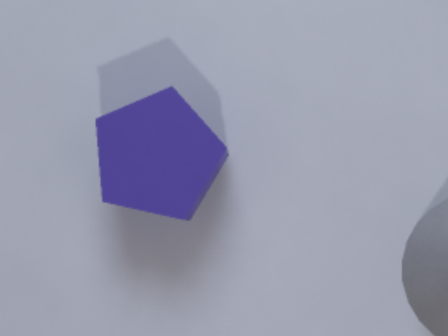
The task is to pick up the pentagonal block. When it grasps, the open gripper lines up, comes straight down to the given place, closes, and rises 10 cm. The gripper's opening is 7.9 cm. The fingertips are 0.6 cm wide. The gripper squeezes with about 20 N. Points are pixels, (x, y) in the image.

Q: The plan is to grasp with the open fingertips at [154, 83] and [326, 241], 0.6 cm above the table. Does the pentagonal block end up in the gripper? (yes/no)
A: no
